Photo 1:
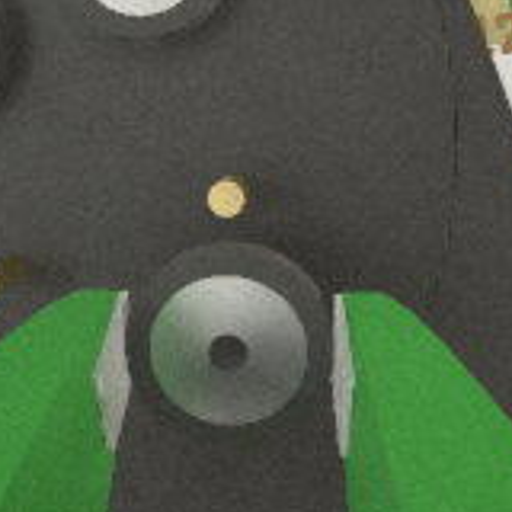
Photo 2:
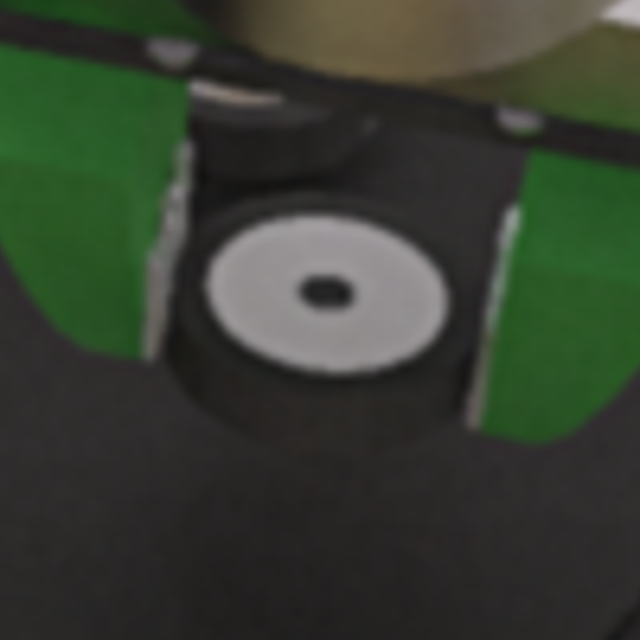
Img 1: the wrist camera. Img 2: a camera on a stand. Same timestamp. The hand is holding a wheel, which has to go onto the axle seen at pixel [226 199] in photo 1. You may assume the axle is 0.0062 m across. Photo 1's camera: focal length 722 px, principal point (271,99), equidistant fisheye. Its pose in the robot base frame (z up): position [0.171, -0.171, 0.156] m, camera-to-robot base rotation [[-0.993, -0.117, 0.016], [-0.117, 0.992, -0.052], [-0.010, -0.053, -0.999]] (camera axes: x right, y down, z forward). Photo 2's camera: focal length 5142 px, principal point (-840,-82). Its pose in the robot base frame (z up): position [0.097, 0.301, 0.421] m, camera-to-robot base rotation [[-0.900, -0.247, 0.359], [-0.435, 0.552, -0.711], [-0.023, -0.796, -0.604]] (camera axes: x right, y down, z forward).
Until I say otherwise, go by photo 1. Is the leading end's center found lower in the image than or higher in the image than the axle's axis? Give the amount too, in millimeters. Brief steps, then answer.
Leading end at (233,337), axle at (226,199)
Gap along the axis ≈ 1.4 mm
Pushed straight on, it lands at (233,335)
Its miss has a component of 136.3 px down in the image
Scale that way ≈ 5.65 px/mm
Offset = 136.3 / 5.65 = 24.1 mm
Answer: lower, 24.1 mm
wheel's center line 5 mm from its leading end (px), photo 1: (230,345)
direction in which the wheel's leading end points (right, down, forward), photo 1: [0.04, 0.05, 1.00]
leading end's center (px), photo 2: (320,356)
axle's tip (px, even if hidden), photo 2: (341,228)
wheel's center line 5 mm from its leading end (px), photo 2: (323,322)
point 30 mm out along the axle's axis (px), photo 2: (372,24)
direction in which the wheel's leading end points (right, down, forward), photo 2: [0.05, 0.80, 0.60]
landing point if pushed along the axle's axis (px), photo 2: (318,365)
